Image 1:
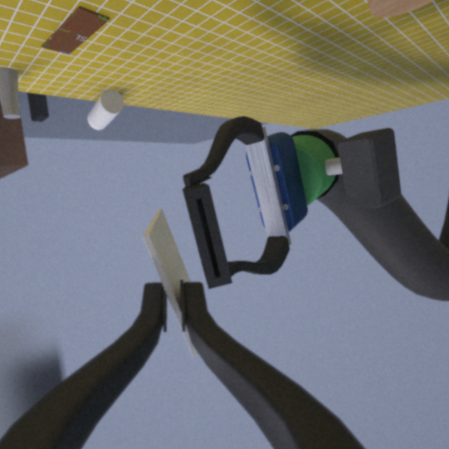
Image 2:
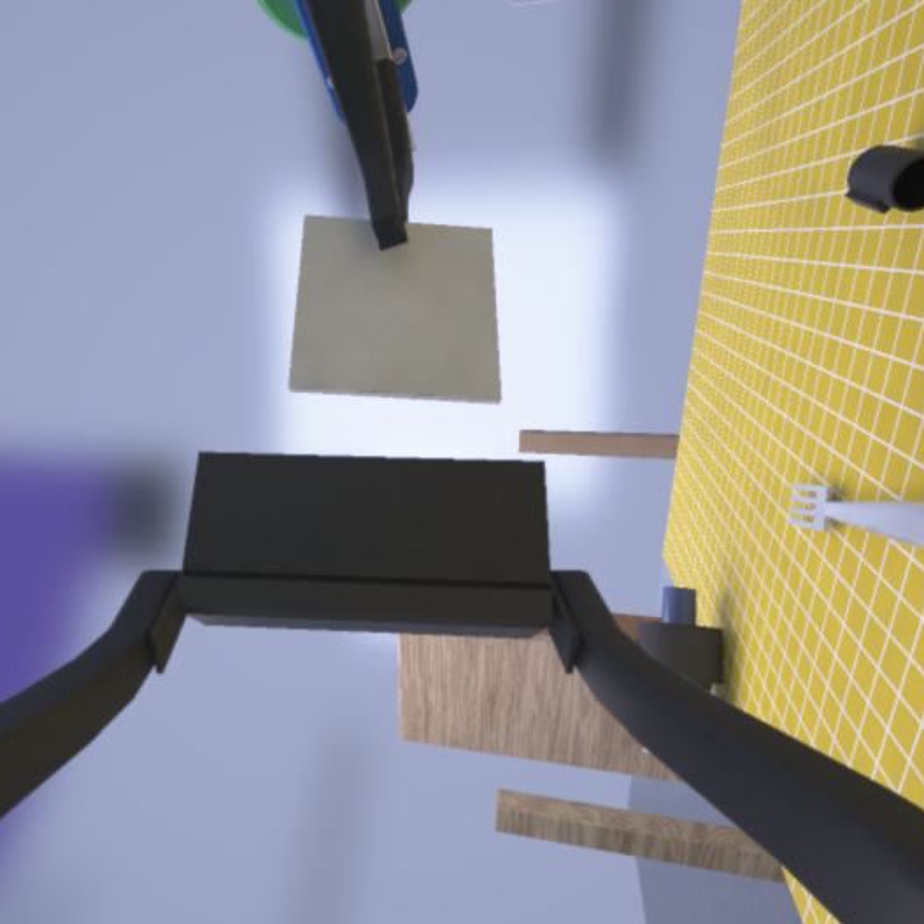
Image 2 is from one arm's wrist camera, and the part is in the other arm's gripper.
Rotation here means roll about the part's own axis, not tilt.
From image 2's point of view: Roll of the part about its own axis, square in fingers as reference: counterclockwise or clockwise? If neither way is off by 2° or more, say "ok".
clockwise

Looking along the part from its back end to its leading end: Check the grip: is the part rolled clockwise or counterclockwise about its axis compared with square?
counterclockwise

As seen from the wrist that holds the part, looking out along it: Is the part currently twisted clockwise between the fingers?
no

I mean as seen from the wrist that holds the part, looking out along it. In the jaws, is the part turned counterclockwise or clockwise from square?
counterclockwise
